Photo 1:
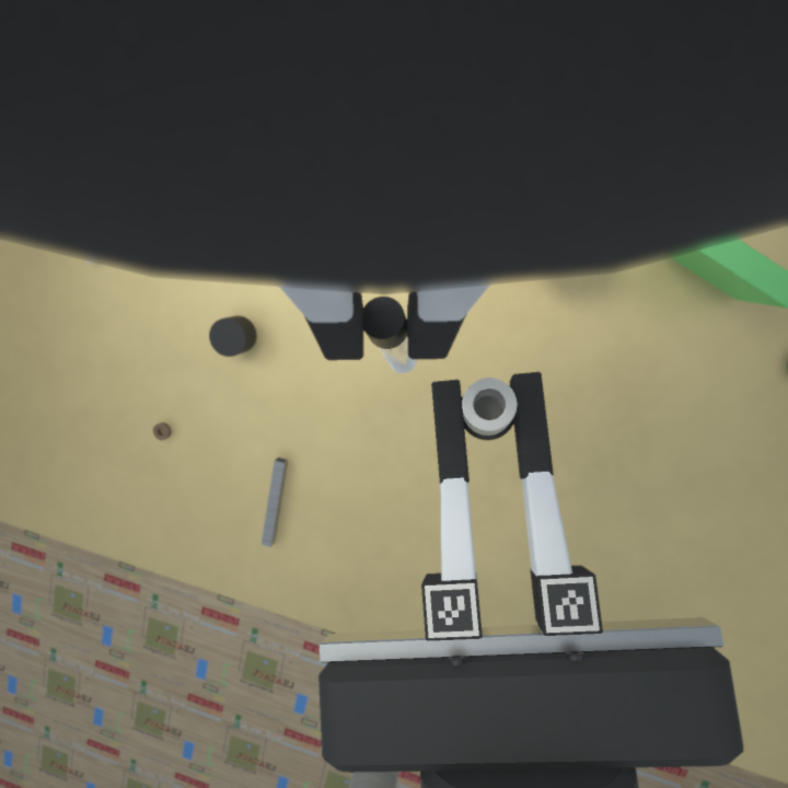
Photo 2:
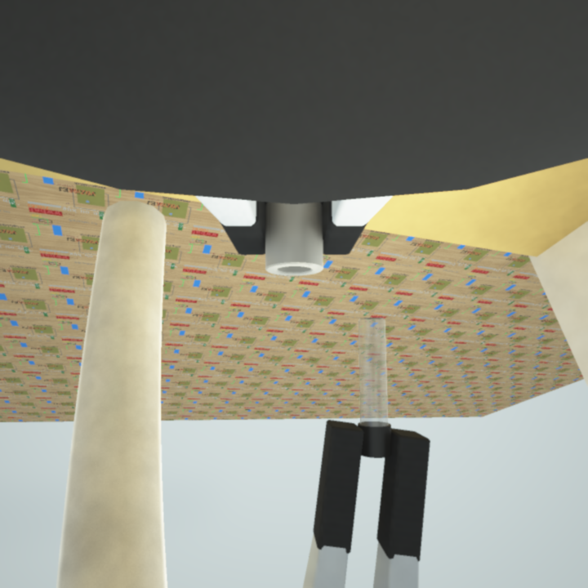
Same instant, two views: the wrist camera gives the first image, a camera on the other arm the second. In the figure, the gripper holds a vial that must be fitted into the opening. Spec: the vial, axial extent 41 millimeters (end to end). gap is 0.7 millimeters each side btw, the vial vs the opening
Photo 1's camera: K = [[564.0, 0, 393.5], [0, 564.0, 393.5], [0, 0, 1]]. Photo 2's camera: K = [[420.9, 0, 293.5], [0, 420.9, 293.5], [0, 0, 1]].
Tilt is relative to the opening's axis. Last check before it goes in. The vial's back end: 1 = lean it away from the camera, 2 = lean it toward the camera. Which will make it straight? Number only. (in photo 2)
2
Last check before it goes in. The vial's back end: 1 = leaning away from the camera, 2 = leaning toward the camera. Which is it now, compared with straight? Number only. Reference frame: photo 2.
1
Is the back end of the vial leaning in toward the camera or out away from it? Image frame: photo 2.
away
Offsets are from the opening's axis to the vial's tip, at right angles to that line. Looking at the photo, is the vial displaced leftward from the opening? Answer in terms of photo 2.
No
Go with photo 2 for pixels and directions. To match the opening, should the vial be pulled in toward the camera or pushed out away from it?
Pulled in
